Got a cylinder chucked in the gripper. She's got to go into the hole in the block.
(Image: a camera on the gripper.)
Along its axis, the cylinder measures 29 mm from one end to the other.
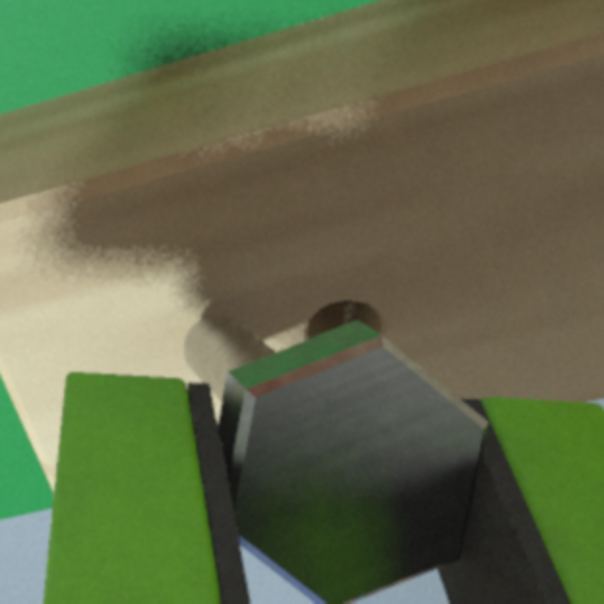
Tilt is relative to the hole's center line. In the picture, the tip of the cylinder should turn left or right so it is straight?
right

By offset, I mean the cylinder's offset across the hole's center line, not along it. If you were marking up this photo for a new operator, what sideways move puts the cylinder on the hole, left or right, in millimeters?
Right, 10.3 mm

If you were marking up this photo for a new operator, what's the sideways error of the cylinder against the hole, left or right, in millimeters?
Left, 10.3 mm

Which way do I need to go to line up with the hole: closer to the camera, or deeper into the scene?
Deeper into the scene.

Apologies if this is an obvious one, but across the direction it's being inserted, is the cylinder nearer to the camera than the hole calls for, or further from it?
nearer

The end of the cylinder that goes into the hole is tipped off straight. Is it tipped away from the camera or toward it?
away

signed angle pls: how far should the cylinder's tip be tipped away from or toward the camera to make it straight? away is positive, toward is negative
-21°
